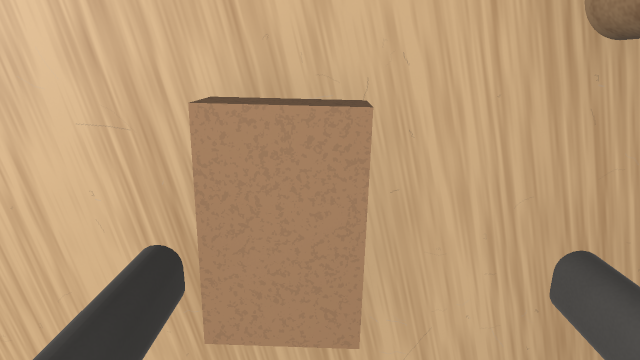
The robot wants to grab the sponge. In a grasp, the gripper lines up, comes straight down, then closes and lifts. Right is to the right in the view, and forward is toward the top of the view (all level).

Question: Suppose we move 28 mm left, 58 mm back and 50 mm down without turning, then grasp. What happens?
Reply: It slips out as the fingers close.
